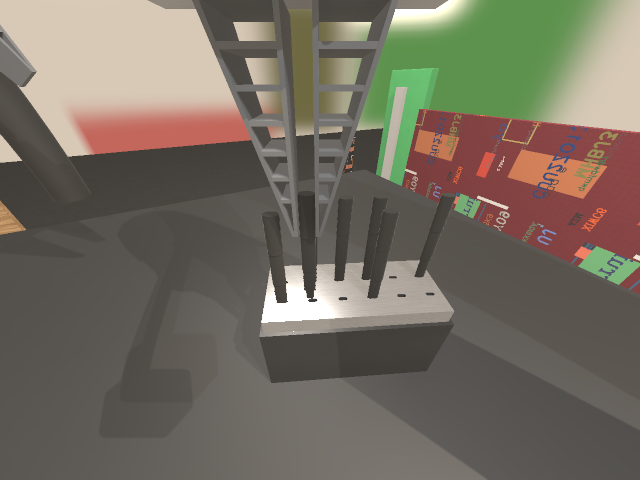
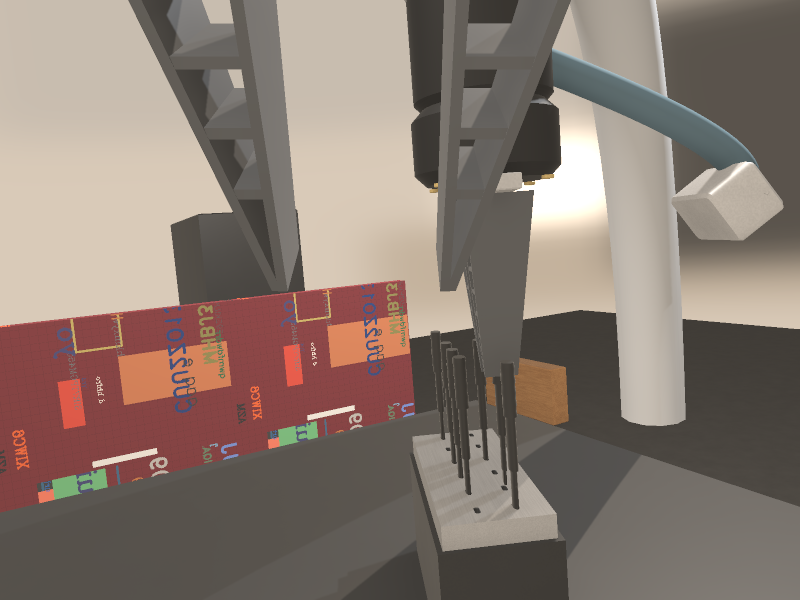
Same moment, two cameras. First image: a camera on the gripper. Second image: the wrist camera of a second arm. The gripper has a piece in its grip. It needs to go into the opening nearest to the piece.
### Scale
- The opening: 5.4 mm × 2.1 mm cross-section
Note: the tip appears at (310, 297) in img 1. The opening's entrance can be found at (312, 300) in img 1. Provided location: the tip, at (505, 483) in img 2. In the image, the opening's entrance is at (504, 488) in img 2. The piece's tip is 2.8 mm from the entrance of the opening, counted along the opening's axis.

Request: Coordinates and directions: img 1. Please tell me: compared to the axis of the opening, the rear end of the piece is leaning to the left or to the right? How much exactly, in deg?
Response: 0.5° left
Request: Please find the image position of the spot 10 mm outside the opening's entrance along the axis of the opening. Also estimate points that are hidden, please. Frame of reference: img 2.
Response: (503, 466)
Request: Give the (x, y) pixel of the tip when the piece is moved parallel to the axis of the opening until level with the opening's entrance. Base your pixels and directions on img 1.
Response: (310, 300)
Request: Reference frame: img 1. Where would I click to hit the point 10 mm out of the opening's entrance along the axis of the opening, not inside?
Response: (312, 289)
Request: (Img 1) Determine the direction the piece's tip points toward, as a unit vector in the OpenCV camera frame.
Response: [0.00, 0.82, 0.58]
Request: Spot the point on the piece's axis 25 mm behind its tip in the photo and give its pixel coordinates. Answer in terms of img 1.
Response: (309, 267)
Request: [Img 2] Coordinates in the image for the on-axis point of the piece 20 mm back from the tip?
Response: (502, 440)
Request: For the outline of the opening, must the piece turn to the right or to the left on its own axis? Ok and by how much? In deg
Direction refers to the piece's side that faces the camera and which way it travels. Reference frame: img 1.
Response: Unclear from this view: probably between 5.0° left and 27.0° right. I'd look again from closer, or from another side.
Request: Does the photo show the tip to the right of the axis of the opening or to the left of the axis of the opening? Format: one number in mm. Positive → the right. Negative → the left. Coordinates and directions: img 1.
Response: -2
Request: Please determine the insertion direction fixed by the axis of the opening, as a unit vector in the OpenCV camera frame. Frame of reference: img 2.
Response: [0.08, 0.99, 0.10]
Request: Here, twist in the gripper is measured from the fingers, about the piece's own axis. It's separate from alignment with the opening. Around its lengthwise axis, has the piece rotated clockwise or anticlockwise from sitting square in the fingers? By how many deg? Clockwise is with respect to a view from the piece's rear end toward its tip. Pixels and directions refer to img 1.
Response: Hard to tell from this view: somewhere between 14.0° clockwise and 17.0° anticlockwise. I'd look again from closer, or from another side.
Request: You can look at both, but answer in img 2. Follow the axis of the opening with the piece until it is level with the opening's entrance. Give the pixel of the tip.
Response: (505, 489)
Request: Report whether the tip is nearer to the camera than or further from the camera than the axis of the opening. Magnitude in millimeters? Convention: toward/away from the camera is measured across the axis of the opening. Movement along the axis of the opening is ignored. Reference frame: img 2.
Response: 2 mm nearer
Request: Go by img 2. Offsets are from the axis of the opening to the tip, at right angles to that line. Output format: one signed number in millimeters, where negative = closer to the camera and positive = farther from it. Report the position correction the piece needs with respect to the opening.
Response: 2
